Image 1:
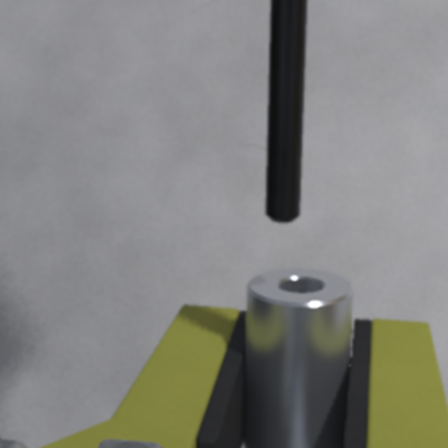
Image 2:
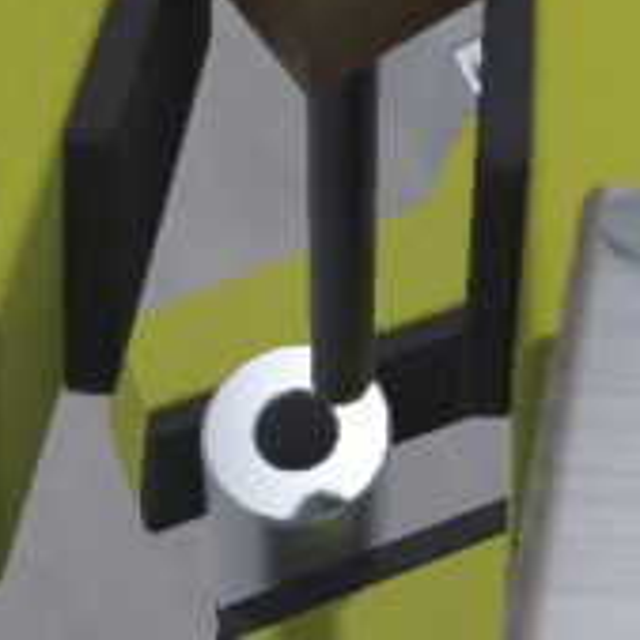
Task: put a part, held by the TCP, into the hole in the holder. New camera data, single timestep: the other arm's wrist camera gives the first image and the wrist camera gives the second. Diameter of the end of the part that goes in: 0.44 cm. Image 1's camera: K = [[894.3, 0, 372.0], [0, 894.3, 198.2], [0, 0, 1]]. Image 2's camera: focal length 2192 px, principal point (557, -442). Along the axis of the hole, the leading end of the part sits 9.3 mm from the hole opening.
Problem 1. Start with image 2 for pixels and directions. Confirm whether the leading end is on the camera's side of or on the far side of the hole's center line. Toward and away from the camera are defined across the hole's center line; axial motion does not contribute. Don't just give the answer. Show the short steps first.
Image 2: leading end at (342, 382), hole at (296, 429)
Image 1: leading end at (282, 219), hole at (300, 284)
Let g be the gap along the axis, d the offset away from image 2's camera, and s the offset to the right in image 2
s ≈ 3.3 mm
In image 2 it looks 2.9 mm out along the axis: 0.44 g + 0.9 d - 0.02 s = 2.9
In image 1 it looks 7.9 mm out along the axis: 0.94 g - 0.14 d - 0.31 s = 7.9
Solving: g = 9.3 mm, d = -1.3 mm
Final answer: Camera's side
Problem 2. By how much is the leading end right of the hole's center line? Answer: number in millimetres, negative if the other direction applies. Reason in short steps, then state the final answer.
Leading end at (342, 382), hole at (296, 429)
Gap along the axis ≈ 9.3 mm
Pushed straight in, it lands at (342, 444)
Its miss has a component of 45.2 px right
Scale that way ≈ 13.79 px/mm
Offset = 45.2 / 13.79 = 3.3 mm
Final answer: +3.3
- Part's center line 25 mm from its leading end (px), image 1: (288, 15)
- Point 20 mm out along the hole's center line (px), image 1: (306, 132)
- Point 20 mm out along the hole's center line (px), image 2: (292, 289)
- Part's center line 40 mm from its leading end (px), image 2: (342, 46)
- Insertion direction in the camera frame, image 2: [-0.07, 0.74, 0.67]
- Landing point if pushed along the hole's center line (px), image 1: (280, 290)
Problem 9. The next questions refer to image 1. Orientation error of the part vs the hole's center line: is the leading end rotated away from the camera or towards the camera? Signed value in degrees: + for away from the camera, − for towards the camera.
0
